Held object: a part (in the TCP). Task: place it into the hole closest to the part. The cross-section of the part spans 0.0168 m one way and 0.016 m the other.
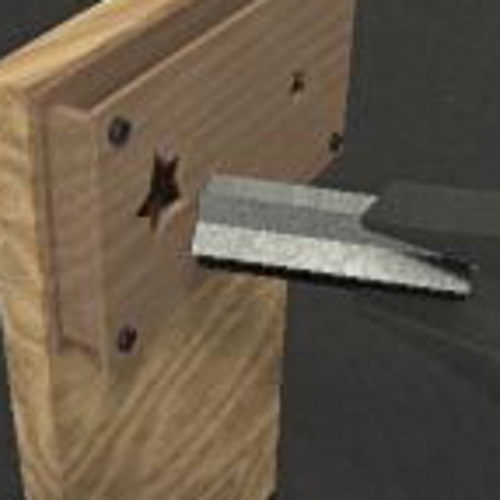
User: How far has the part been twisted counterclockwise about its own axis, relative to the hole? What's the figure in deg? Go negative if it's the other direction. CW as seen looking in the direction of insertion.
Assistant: 5
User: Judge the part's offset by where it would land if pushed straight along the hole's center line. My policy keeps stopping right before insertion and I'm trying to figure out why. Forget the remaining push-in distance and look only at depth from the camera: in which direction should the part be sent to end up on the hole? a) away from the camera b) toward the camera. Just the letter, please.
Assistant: a
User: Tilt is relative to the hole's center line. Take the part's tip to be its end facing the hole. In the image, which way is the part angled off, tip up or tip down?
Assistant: Tip down
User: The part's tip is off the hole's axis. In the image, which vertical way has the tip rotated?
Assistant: Down
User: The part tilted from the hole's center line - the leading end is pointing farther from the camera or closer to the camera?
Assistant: closer
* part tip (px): [199, 220]
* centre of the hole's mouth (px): [165, 194]
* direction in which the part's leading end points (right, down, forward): [-0.99, -0.14, 0.05]
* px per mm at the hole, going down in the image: 5.5
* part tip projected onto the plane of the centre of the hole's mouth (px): [148, 202]
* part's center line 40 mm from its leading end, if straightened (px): [409, 294]
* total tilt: 20 degrees
